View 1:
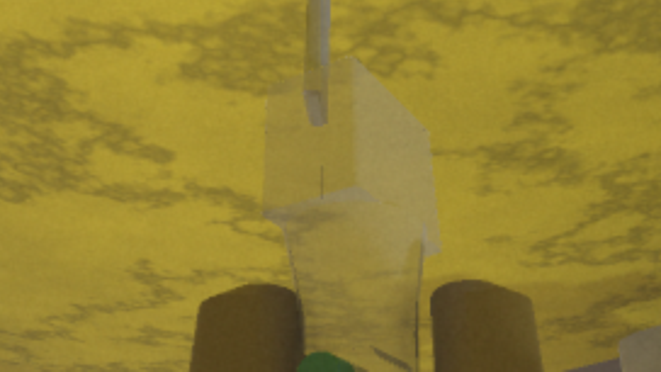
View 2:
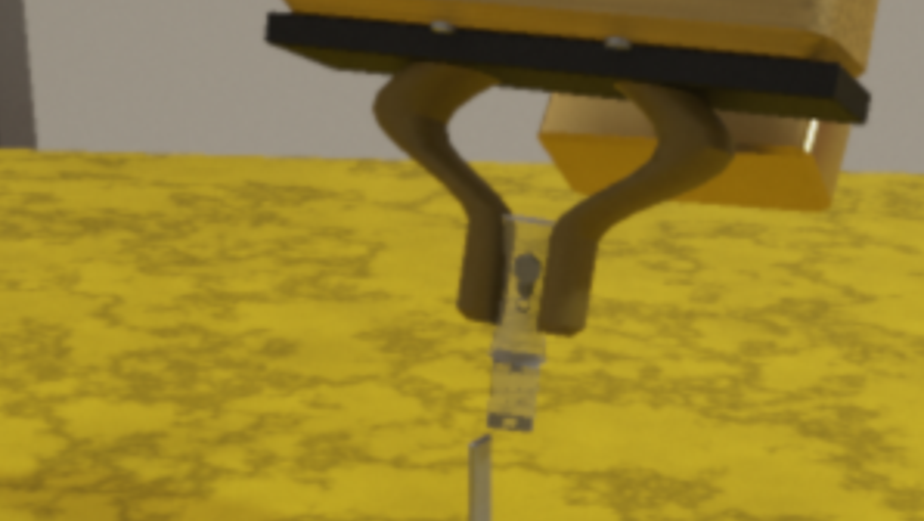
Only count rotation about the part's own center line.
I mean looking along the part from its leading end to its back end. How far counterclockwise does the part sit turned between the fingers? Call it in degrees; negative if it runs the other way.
-27
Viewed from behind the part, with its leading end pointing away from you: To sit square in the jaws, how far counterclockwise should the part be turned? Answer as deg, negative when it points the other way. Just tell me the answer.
-27
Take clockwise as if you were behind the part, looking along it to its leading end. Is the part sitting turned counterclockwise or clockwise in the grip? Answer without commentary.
Counterclockwise
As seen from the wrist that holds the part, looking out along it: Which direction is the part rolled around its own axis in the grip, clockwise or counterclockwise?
Counterclockwise
